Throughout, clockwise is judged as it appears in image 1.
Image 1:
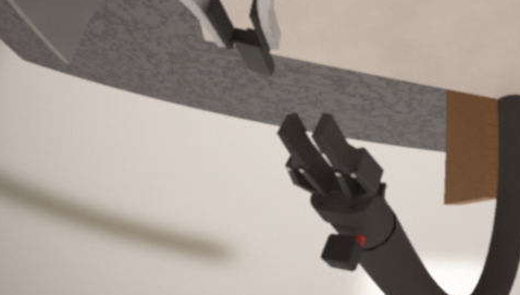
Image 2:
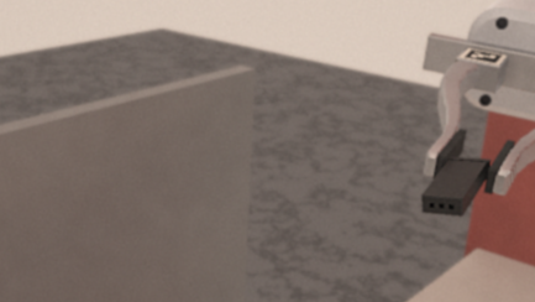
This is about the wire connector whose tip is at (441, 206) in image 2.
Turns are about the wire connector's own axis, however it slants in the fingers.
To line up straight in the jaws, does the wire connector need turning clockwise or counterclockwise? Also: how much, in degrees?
11.1 degrees counterclockwise
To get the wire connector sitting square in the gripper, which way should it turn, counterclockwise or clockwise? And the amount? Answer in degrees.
11.1 degrees counterclockwise
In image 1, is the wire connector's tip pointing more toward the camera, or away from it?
Away
